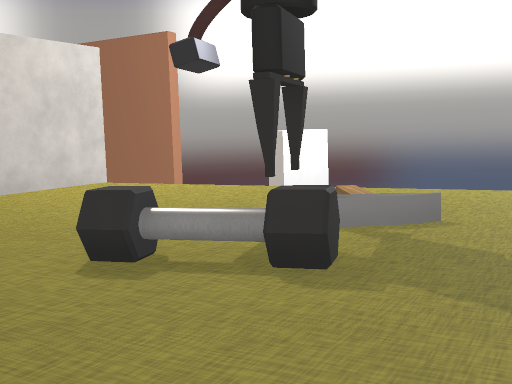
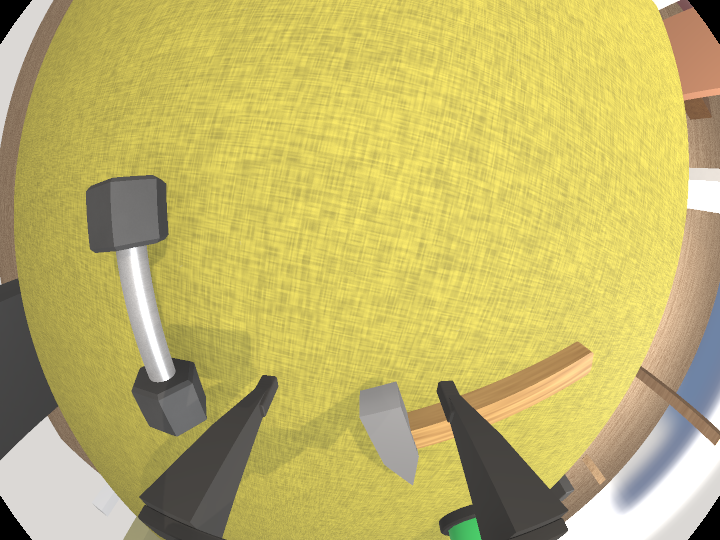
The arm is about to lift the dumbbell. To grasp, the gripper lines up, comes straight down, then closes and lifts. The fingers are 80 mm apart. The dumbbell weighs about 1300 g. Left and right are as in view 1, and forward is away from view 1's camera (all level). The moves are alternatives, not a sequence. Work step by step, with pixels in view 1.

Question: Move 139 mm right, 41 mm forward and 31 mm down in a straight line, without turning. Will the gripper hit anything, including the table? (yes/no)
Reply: Path of the gripper's tip: (283, 172) to (415, 195)
Height above the table: 53 mm to 21 mm
After 116 mm, a finger hits the hammer at (388, 195).
Answer: yes

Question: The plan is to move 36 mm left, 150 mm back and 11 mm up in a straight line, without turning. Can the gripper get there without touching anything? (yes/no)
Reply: Path of the gripper's tip: (283, 172) to (241, 173)
Height above the table: 53 mm to 64 mm
Nothing is in the way.
Answer: yes
